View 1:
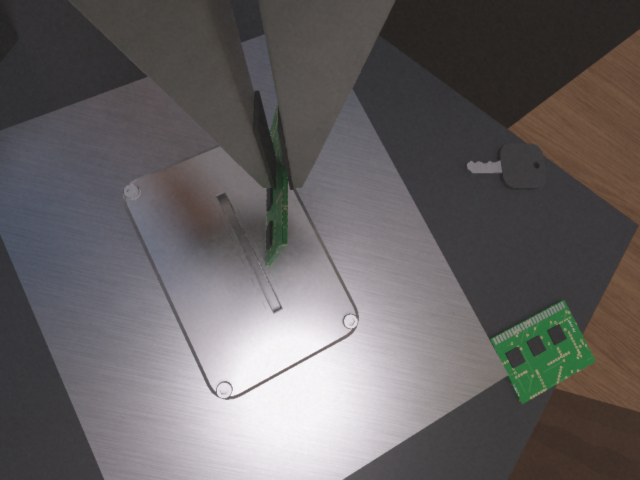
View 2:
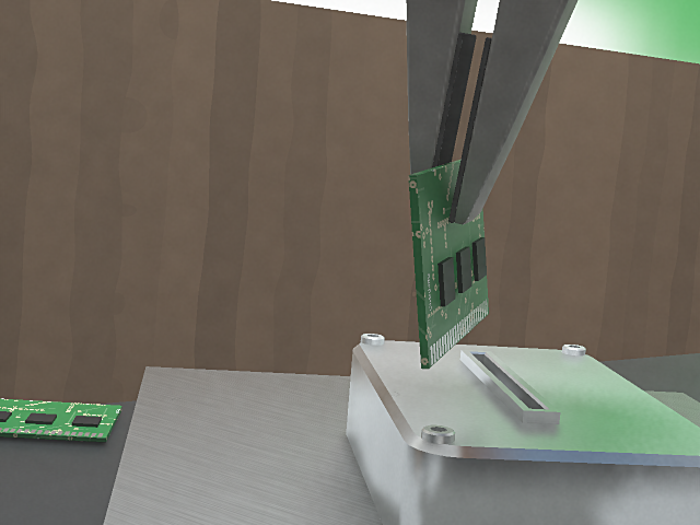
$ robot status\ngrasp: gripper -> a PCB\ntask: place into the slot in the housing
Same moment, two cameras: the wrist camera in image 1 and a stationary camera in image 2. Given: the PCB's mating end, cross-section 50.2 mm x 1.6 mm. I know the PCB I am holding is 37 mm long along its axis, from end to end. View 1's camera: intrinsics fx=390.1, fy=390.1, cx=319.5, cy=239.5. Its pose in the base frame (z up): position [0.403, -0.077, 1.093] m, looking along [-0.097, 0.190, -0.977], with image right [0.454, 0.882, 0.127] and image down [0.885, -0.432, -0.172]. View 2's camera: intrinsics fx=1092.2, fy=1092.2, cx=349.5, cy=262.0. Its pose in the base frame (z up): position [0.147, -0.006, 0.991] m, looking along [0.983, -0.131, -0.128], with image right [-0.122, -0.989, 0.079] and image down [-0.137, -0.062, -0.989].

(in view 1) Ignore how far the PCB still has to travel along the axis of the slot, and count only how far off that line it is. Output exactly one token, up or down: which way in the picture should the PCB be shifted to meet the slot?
down
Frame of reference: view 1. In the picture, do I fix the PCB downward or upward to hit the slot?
Fix it downward in the picture.
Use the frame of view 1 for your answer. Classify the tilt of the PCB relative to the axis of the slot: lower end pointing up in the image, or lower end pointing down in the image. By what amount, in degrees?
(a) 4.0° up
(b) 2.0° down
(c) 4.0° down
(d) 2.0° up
c
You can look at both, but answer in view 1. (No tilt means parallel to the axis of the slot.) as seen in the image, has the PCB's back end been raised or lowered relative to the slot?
it's been raised.
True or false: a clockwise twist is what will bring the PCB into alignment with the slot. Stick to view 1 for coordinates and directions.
False
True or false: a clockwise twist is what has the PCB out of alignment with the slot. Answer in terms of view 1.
True
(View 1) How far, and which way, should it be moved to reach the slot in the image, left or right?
7 mm left
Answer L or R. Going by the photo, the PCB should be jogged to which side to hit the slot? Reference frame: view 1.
L
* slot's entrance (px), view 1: (248, 251)
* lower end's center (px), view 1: (268, 201)
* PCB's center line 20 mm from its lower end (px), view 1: (276, 181)
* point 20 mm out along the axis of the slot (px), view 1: (245, 243)
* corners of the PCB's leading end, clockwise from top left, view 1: (266, 142), (270, 142), (269, 265), (264, 265)
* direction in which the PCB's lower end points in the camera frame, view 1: [-0.26, 0.24, 0.94]
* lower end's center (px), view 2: (458, 339)
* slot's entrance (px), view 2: (505, 377)
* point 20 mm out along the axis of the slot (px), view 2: (514, 289)
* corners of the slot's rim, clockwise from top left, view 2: (471, 351), (484, 352), (547, 408), (531, 408)
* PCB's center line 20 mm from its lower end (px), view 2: (452, 245)
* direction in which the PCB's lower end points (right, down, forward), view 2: [0.07, 0.99, 0.15]
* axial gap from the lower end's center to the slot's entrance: 11 mm
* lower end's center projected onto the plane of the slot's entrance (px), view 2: (453, 388)
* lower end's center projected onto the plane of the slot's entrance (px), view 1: (268, 208)
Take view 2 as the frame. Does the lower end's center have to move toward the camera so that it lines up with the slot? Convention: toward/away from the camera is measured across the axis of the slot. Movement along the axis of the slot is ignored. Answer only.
no
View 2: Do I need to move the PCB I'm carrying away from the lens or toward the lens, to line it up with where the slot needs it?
I need to move it away from the lens.
